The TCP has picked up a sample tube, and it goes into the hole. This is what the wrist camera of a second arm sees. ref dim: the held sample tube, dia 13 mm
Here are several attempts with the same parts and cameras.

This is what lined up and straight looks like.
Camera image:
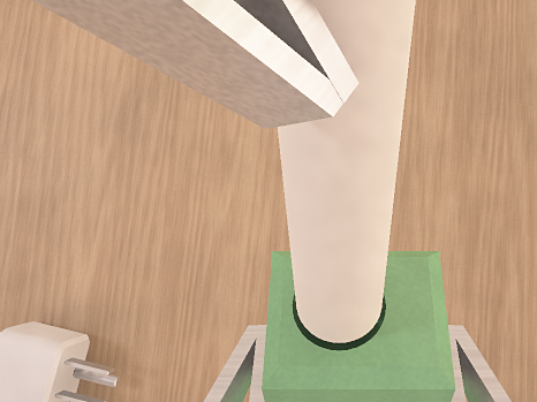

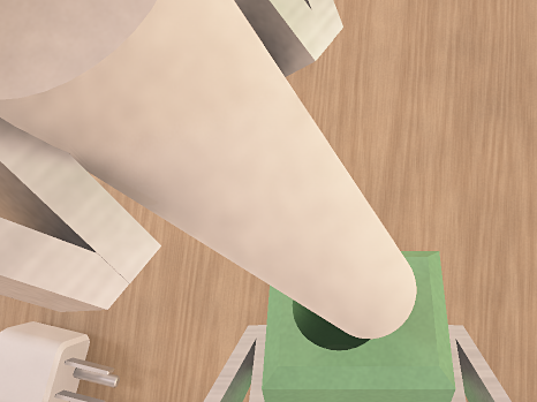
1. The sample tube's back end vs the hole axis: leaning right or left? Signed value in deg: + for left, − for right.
14
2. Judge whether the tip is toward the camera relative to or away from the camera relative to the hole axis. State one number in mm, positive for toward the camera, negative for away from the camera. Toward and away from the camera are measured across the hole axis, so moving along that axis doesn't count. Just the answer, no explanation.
2
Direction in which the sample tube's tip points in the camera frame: [0.26, 0.44, 0.86]

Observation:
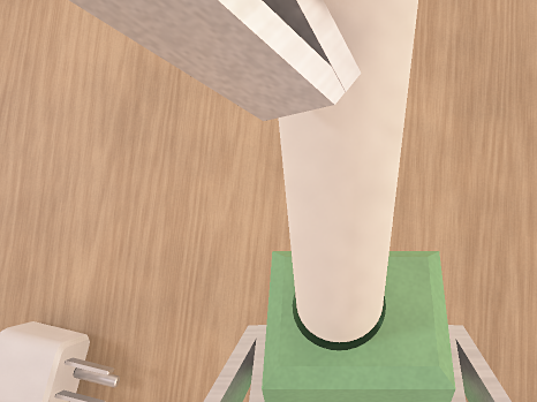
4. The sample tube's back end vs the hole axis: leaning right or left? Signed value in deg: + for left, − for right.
0
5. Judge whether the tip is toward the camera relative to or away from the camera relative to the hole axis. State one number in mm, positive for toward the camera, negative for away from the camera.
0
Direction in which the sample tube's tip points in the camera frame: [0.00, 0.67, 0.74]

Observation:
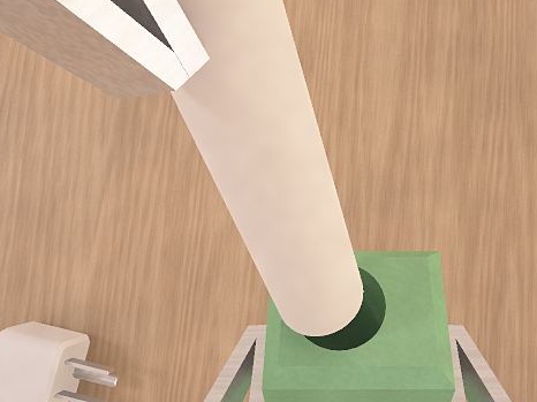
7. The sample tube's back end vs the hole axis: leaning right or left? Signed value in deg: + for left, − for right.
10
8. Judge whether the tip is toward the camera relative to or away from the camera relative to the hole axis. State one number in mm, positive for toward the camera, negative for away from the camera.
0
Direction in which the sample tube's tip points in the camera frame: [0.17, 0.69, 0.71]

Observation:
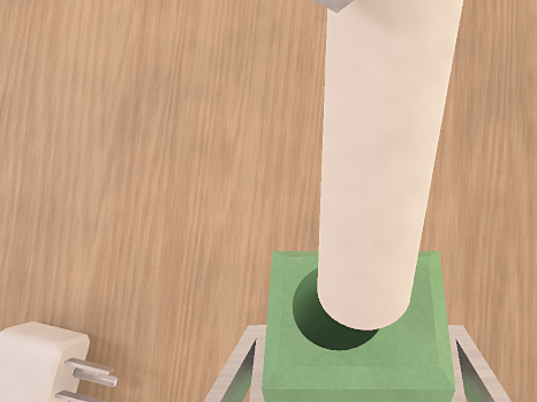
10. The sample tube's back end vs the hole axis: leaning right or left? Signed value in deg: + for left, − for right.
-2
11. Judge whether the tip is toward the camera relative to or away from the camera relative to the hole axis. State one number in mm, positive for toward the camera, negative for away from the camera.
2
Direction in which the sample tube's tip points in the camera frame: [-0.04, 0.79, 0.61]

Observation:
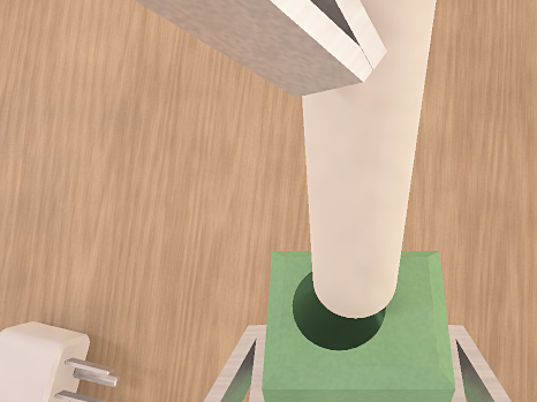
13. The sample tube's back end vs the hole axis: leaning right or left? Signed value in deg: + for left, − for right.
0
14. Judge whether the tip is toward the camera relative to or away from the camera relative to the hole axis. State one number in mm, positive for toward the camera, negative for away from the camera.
-4
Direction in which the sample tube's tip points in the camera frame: [0.00, 0.67, 0.74]

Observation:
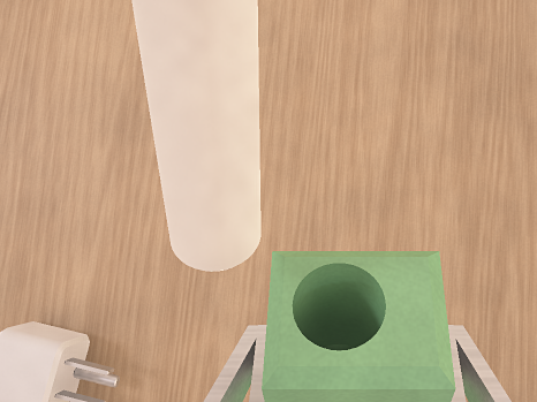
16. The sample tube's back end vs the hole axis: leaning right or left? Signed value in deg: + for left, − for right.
-5
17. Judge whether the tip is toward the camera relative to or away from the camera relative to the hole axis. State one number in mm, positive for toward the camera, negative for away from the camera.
-8
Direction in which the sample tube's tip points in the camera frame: [-0.07, 0.75, 0.65]

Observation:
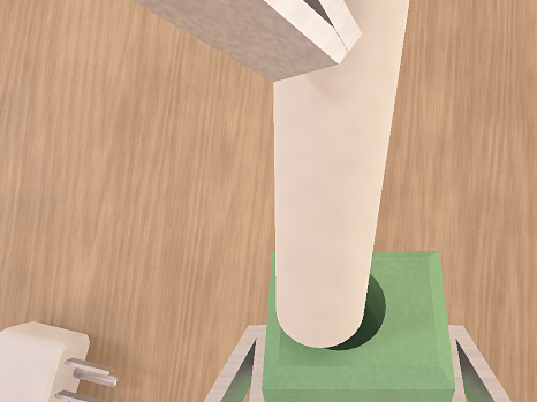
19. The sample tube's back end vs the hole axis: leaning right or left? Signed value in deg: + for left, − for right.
-3
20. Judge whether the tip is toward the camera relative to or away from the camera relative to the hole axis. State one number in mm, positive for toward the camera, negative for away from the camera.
2
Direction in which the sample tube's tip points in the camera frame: [-0.06, 0.76, 0.65]
